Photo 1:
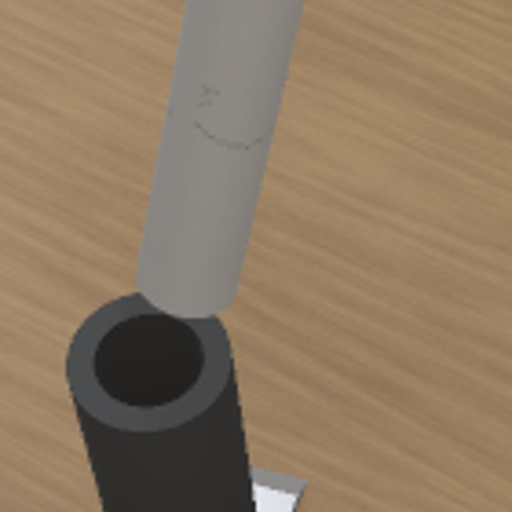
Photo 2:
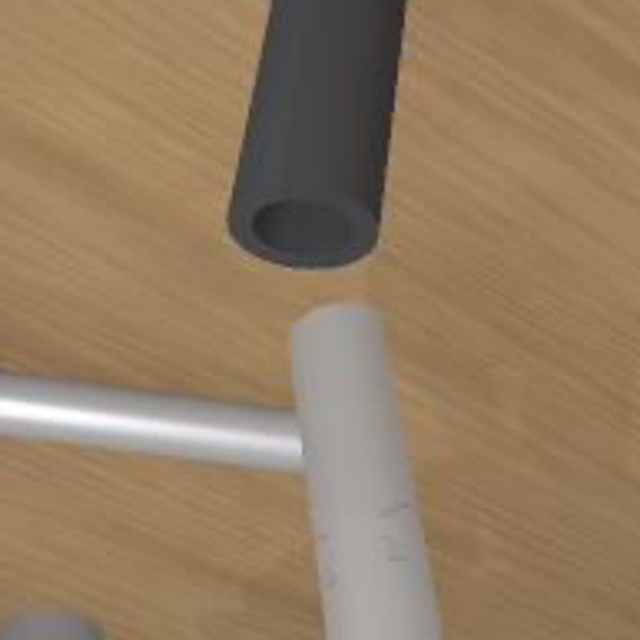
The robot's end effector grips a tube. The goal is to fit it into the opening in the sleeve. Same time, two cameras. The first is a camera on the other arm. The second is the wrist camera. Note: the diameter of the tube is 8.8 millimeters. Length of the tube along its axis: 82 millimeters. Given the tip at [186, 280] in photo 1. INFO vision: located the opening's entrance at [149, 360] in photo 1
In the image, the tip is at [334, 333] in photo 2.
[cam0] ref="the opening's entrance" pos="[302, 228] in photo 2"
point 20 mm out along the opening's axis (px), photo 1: [121, 230]
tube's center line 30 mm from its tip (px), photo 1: [243, 11]
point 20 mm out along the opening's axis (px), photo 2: [271, 422]
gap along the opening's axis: 11.2 mm
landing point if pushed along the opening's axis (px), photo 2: [349, 230]
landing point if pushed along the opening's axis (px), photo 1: [198, 350]
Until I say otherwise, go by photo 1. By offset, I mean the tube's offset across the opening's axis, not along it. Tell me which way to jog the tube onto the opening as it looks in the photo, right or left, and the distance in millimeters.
Left, 4.6 millimeters
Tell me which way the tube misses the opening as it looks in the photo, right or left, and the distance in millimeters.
Right, 4.6 millimeters
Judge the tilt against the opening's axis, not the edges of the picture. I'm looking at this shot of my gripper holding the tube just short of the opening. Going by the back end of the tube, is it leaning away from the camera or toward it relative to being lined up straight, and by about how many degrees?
Away from the camera, 7°
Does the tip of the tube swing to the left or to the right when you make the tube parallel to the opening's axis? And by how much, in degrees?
right, 15 degrees
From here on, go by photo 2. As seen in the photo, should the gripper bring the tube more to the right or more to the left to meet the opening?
It should bring it more to the left.
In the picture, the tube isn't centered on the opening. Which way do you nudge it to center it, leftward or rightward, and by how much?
Leftward, 4.5 mm
